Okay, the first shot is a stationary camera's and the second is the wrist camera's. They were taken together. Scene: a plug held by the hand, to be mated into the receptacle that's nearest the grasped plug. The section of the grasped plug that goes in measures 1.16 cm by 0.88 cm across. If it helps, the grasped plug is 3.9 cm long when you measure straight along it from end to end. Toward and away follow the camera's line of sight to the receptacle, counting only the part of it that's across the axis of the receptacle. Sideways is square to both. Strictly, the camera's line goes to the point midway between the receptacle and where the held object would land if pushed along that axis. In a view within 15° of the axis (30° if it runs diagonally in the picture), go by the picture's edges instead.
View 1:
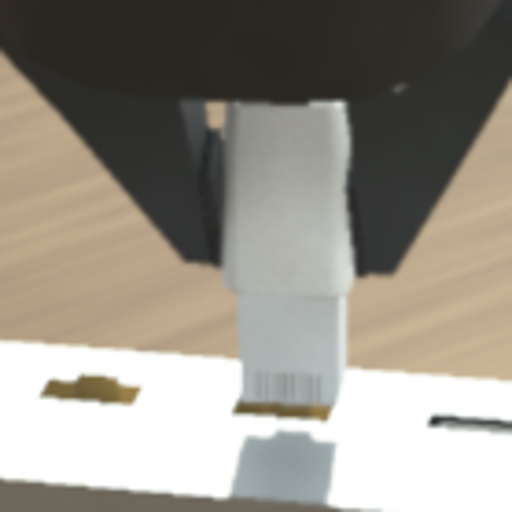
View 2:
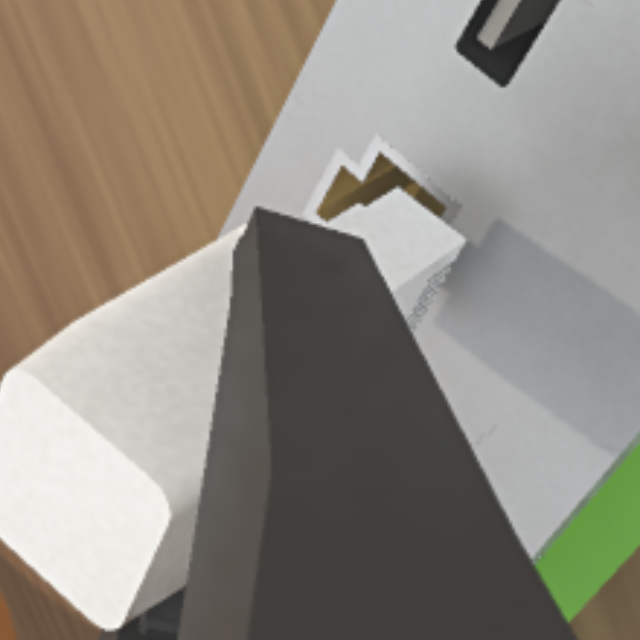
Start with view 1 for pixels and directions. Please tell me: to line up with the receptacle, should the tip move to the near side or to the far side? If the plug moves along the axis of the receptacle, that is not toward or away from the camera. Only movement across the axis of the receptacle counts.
Far side
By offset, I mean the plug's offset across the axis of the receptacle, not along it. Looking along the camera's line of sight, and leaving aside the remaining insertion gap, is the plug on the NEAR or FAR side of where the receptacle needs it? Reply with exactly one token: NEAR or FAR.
NEAR
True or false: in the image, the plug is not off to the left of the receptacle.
True
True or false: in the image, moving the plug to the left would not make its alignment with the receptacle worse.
True
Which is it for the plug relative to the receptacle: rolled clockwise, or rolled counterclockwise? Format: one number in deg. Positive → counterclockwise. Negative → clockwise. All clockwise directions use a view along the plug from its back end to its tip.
3
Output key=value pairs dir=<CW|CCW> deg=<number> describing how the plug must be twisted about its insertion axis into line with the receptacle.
dir=CW deg=3
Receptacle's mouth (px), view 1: (283, 408)
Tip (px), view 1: (292, 393)
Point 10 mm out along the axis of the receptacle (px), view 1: (284, 330)
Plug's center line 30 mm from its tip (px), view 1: (291, 154)
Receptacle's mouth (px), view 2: (380, 233)
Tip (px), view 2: (403, 268)
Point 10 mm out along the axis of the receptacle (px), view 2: (310, 277)
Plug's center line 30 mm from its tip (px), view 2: (155, 439)
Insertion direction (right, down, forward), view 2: [0.57, -0.39, 0.73]
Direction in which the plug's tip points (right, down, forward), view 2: [0.57, -0.40, 0.72]
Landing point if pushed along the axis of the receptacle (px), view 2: (429, 250)
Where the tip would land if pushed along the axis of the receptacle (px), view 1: (292, 423)
